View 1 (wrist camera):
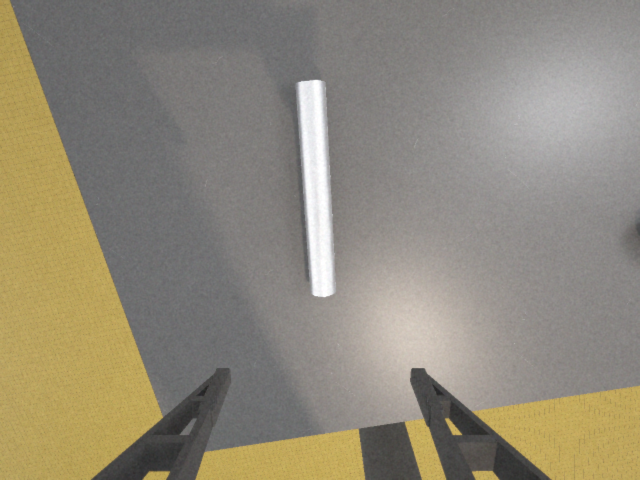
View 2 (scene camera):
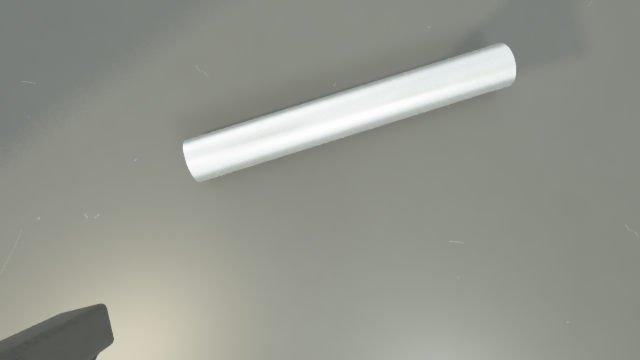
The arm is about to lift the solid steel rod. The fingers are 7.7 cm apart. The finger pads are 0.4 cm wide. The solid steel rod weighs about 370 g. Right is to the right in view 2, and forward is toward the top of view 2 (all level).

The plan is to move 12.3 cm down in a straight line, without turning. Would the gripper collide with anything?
No.
